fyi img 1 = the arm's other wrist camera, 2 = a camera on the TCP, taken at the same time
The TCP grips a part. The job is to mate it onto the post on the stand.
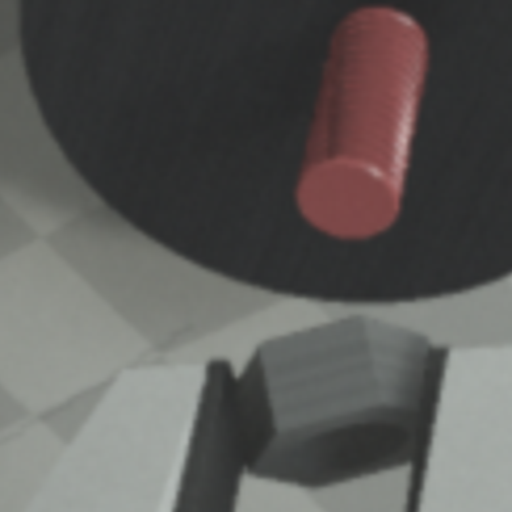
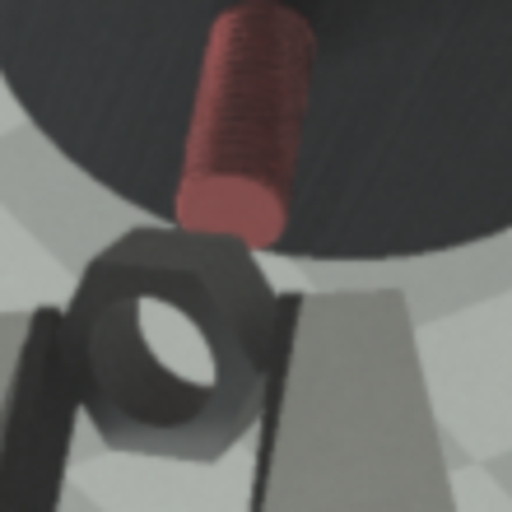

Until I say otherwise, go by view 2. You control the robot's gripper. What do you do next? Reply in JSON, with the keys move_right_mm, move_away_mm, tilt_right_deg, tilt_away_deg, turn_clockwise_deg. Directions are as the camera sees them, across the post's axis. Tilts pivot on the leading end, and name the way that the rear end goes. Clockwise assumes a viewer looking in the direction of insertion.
{"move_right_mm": 0.9, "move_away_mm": 3.0, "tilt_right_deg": 21, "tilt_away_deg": 19, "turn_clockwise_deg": 0}
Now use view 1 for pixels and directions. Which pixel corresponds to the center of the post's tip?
[346, 201]
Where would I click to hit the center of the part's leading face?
[328, 360]
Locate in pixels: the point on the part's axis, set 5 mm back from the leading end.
[342, 424]
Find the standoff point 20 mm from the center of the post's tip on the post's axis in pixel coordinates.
[306, 398]
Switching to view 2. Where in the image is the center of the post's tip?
[231, 214]
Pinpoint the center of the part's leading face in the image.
[198, 322]
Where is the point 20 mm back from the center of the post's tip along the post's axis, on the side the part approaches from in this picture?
[193, 433]
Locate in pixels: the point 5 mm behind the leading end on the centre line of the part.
[163, 352]
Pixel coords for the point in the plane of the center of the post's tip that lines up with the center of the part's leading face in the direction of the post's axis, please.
[224, 180]
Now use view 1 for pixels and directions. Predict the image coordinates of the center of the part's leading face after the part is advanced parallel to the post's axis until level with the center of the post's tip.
[353, 232]
